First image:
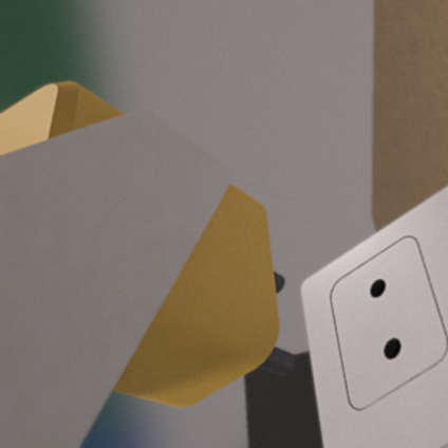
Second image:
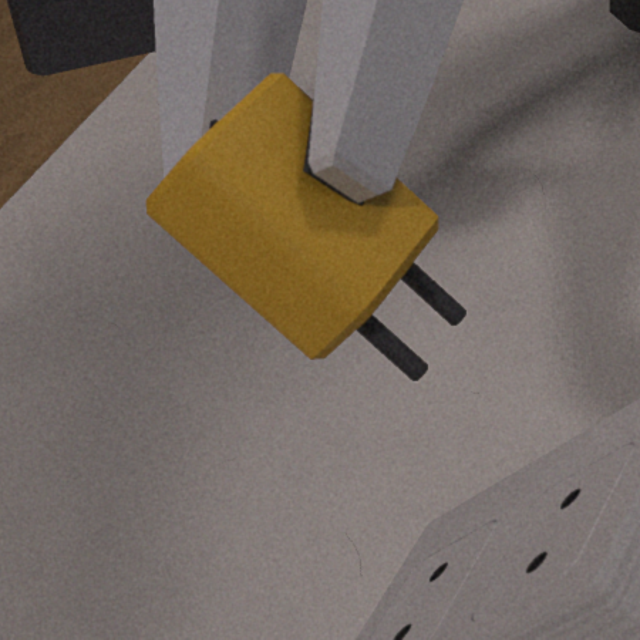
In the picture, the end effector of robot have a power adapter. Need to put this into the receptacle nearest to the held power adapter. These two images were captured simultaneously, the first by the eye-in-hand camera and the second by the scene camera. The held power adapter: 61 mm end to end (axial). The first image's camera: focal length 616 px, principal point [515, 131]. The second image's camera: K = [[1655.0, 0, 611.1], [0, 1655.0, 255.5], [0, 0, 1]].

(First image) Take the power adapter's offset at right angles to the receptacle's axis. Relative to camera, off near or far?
Near
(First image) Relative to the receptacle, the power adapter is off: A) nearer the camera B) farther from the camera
A
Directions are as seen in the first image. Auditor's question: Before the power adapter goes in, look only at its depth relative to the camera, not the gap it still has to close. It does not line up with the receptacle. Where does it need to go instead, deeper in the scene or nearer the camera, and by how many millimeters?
Deeper in the scene, 10 mm
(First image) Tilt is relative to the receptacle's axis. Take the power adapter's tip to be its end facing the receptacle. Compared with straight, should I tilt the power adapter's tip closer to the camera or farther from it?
Closer to the camera.
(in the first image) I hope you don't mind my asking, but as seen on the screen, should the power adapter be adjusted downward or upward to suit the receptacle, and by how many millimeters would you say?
Upward, 10 mm
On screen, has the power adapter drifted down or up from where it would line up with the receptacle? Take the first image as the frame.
Down
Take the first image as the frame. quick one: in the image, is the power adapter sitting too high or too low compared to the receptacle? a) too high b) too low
b
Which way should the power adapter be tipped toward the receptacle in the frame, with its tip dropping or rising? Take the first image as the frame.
rising
